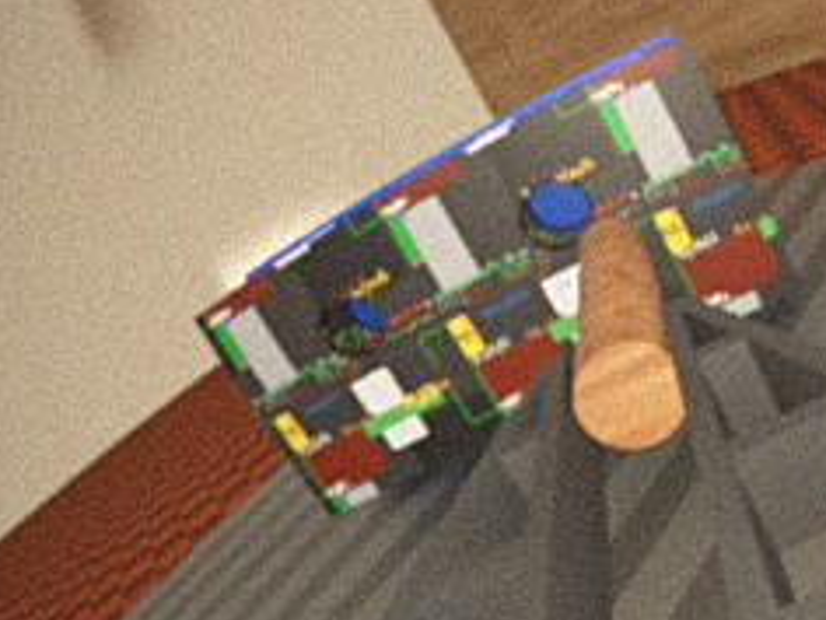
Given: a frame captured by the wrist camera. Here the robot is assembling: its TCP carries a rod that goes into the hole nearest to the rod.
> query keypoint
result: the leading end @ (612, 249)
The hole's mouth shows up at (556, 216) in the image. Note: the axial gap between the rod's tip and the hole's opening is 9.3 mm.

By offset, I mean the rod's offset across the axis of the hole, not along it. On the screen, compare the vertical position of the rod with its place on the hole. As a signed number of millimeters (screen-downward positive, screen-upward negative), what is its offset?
+6.1 mm

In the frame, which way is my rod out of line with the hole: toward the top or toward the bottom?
bottom

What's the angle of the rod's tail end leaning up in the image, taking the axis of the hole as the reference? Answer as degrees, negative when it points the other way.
1

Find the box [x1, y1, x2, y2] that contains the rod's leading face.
[579, 217, 644, 280]

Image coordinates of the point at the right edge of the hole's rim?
(591, 215)

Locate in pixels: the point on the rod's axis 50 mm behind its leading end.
(620, 315)

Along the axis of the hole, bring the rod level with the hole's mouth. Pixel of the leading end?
(611, 240)

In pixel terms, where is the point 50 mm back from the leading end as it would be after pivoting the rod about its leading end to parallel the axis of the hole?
(620, 319)

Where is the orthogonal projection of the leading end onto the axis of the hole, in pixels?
(554, 224)
